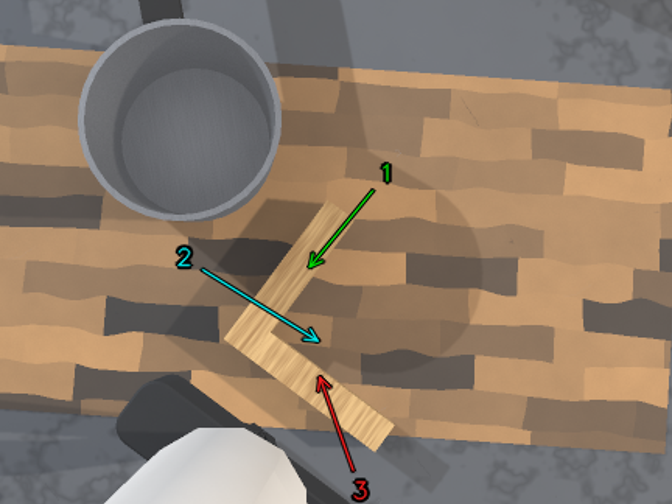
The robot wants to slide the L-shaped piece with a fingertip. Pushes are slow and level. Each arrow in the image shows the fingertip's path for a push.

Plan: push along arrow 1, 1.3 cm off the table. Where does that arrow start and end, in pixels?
From [372, 190] to [309, 266]

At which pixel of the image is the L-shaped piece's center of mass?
[304, 331]

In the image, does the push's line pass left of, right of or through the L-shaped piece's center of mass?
Left of it

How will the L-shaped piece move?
It slides, and turns counterclockwise by about 10° (seen from above).
